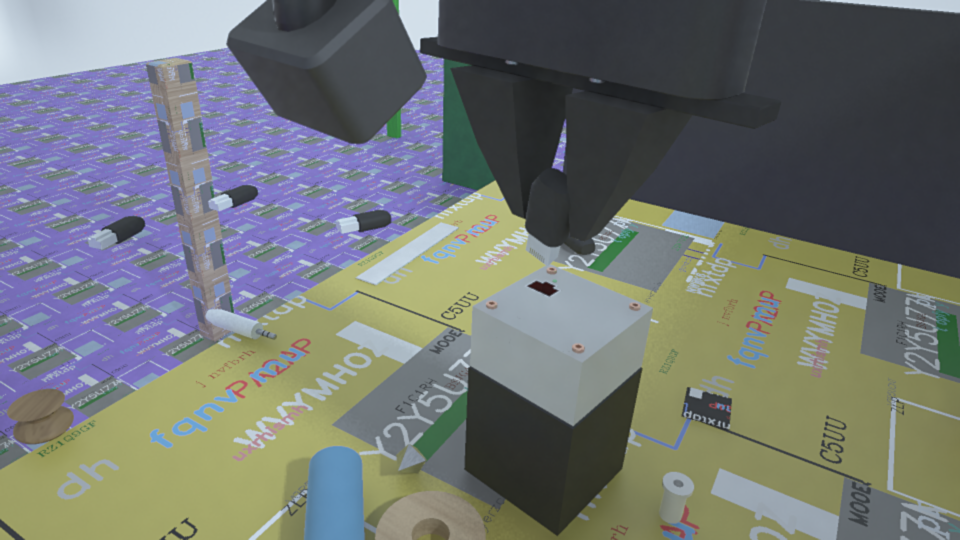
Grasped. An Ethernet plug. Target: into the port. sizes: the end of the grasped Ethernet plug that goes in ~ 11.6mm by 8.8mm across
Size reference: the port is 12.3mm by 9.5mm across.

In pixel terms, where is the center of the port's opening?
(542, 288)
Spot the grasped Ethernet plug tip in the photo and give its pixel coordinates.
(541, 253)
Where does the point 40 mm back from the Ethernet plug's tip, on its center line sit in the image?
(555, 187)
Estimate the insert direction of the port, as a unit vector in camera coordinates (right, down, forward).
[-0.04, 0.88, 0.48]
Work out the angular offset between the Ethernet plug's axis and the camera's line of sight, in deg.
37.1 degrees
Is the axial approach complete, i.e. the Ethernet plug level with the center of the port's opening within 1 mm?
no
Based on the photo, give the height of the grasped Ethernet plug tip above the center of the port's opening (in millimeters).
18 mm
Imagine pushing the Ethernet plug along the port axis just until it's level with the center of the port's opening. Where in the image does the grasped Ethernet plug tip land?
(537, 292)
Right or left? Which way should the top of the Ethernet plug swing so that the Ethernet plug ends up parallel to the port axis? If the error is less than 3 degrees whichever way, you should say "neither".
left
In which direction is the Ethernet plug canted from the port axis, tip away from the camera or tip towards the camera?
away
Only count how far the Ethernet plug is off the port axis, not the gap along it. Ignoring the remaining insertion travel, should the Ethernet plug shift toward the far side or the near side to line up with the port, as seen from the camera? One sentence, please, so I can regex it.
It should shift toward the far side.
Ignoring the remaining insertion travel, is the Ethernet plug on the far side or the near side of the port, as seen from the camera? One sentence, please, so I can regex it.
It is on the near side.
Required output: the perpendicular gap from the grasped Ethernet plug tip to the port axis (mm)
4 mm
